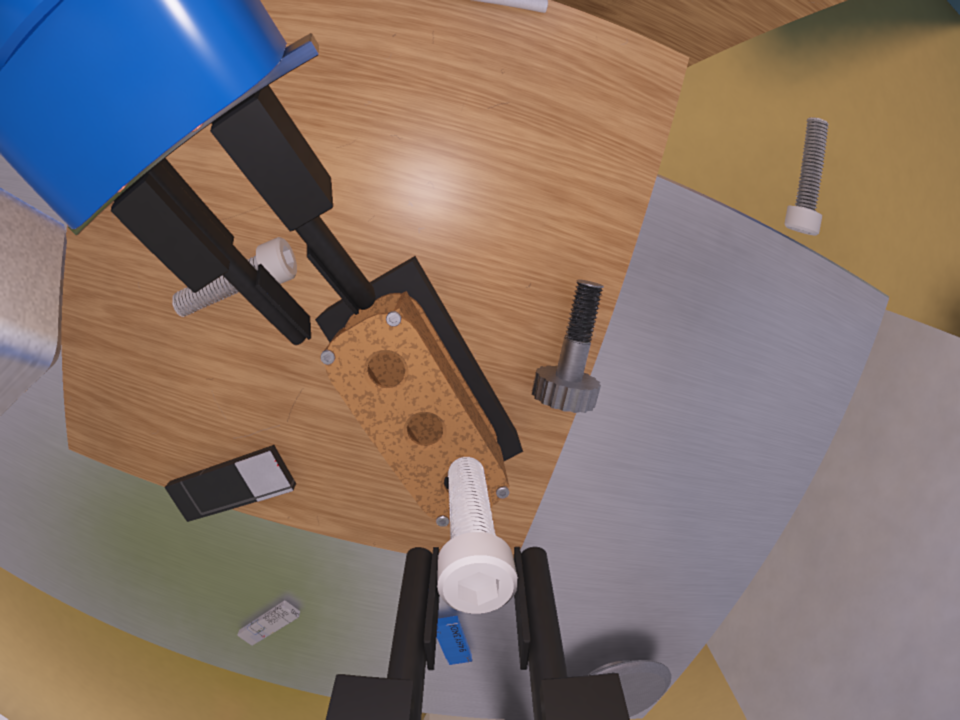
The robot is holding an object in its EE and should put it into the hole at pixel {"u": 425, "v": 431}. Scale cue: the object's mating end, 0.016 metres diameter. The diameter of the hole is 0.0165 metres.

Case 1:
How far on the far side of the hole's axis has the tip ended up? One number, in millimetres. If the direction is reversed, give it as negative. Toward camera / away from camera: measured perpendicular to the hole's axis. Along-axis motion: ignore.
14.3
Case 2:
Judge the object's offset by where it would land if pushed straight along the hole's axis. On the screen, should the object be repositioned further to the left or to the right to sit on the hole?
It should be repositioned further to the left.
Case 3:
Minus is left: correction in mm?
-18.0 mm
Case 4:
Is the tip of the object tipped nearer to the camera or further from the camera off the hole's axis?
Further
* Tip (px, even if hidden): (466, 471)
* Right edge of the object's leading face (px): (482, 471)
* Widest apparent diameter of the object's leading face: 33 px
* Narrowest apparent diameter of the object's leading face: 28 px
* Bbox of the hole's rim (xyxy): [406, 415, 443, 447]
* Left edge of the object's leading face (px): (449, 472)
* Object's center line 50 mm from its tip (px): (472, 538)
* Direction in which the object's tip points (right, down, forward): [-0.07, -0.26, 0.96]
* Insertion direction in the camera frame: [-0.07, -0.31, 0.95]
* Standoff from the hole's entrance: 12.3 mm
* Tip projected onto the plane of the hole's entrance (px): (464, 458)
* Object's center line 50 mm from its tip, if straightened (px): (473, 544)
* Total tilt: 3°
